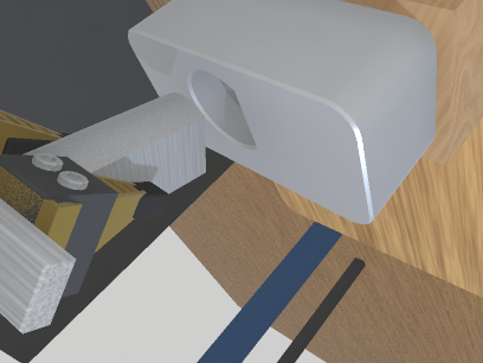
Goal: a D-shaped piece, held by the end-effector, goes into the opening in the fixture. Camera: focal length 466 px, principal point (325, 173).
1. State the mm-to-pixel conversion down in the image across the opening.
2.9
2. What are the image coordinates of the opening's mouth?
(224, 111)
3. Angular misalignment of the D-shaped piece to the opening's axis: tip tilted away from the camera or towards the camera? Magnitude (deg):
away, 10.3°
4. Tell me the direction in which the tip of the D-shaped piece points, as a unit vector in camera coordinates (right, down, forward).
[0.62, -0.46, 0.63]
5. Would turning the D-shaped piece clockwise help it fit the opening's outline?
No.
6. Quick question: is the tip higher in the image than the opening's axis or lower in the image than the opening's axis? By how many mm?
higher, 2.2 mm
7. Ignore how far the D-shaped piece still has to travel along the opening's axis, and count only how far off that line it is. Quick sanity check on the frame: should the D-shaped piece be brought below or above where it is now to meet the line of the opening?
Below
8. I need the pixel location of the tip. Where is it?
(189, 133)
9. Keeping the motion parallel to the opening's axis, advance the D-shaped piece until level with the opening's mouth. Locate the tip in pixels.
(221, 105)
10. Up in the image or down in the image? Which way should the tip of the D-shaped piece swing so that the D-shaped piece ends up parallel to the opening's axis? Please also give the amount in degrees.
up, 12.8°
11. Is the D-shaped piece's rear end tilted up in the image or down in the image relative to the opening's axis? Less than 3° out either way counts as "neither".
up
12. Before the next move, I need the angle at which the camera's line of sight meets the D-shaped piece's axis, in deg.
62.2°
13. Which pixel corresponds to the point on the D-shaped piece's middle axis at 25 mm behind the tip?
(120, 167)
